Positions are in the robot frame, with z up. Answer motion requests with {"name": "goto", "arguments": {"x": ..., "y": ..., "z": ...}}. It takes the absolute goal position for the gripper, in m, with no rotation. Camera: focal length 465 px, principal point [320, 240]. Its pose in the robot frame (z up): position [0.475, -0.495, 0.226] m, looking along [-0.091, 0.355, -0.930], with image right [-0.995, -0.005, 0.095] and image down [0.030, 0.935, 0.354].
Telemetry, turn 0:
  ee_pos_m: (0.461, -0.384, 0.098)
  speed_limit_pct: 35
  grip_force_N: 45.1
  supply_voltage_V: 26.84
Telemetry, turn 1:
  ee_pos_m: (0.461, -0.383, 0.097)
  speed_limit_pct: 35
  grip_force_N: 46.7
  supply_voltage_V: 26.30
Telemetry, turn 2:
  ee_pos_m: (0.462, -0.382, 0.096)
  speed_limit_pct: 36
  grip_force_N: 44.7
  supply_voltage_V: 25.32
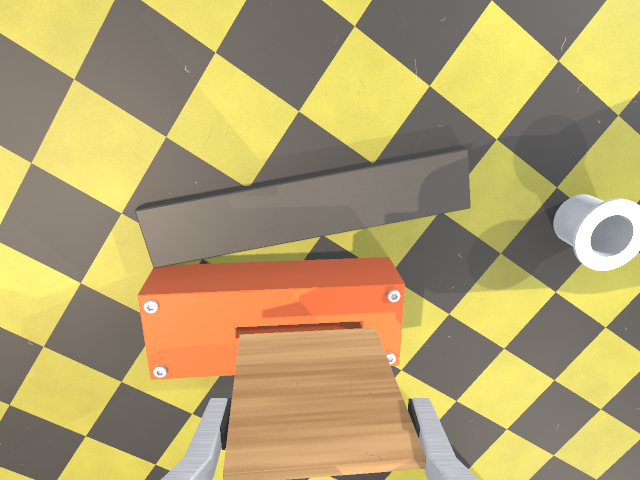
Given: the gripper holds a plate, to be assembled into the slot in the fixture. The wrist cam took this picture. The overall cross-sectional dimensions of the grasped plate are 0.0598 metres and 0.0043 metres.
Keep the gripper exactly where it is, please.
{"name": "goto", "arguments": {"x": 0.462, "y": -0.382, "z": 0.096}}
